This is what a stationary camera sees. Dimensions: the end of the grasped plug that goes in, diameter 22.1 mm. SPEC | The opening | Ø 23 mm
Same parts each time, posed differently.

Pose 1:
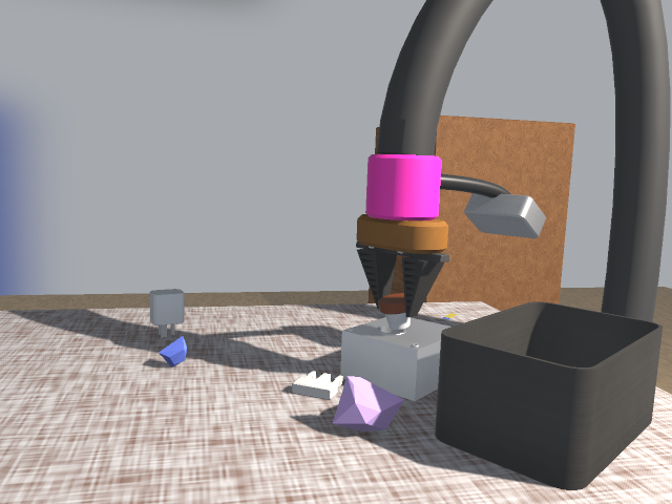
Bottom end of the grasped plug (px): (399, 325)
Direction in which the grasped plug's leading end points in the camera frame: [0.16, 0.96, 0.21]

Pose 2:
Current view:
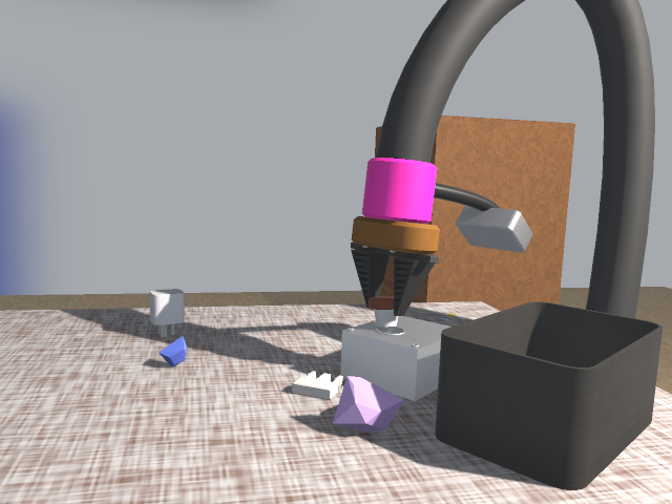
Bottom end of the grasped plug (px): (386, 325)
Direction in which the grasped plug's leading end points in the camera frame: [0.03, 1.00, 0.00]

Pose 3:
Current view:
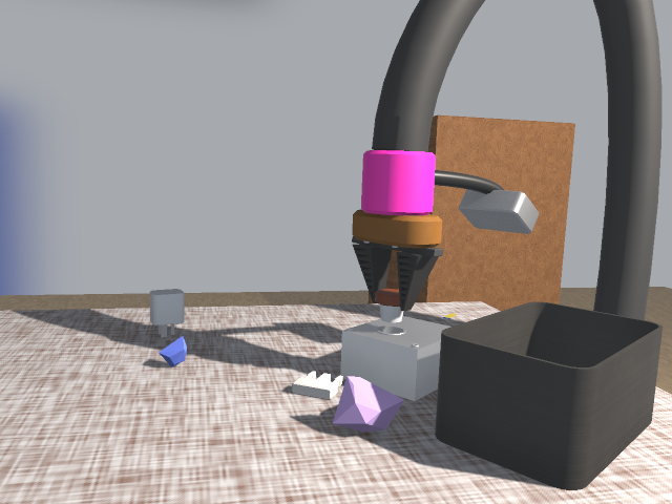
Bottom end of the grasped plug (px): (391, 320)
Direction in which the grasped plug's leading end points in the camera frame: [-0.04, 0.99, 0.14]

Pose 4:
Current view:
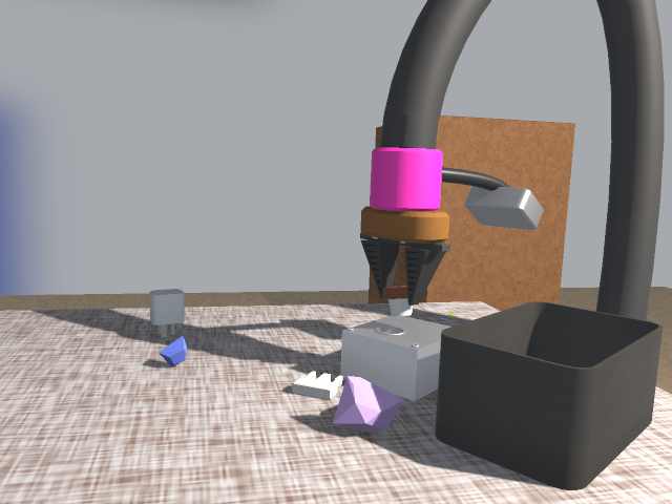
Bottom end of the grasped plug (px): (401, 314)
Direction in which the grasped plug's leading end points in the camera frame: [0.06, 1.00, 0.00]

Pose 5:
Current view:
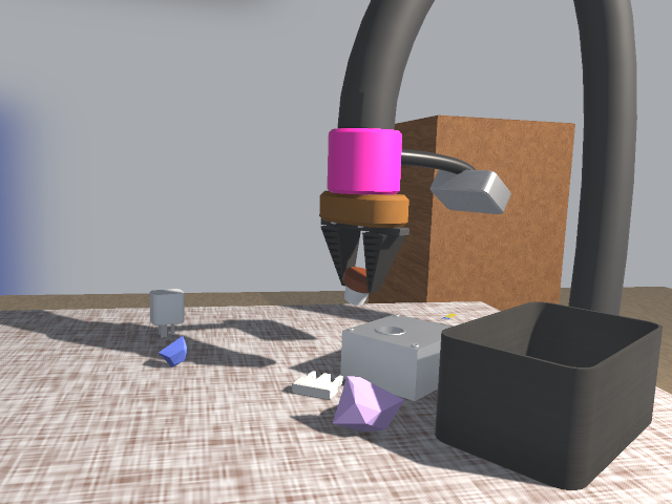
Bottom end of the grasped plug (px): (354, 299)
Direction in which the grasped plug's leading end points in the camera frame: [-0.26, 0.87, 0.42]

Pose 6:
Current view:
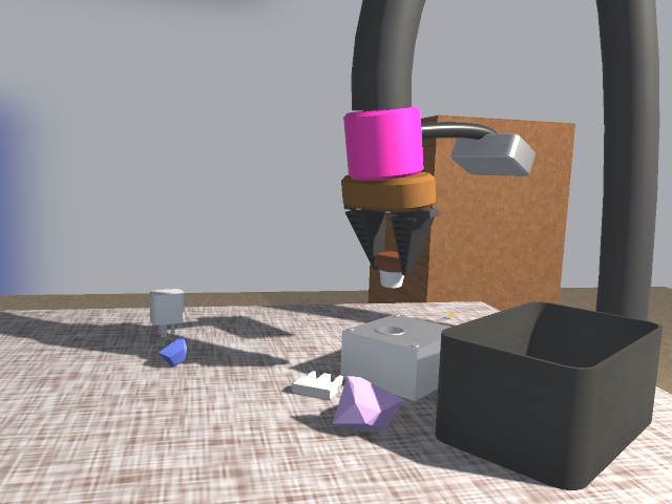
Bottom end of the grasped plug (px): (391, 284)
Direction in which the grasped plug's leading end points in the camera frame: [-0.03, 0.95, 0.30]

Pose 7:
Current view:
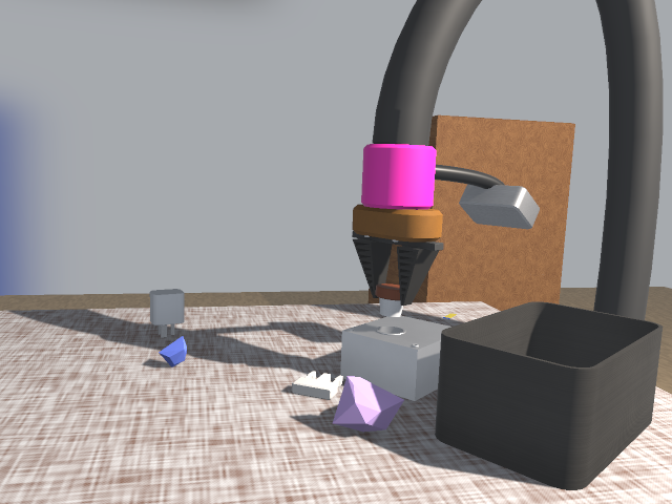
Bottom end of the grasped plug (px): (390, 314)
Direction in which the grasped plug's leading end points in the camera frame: [-0.10, 0.99, 0.11]
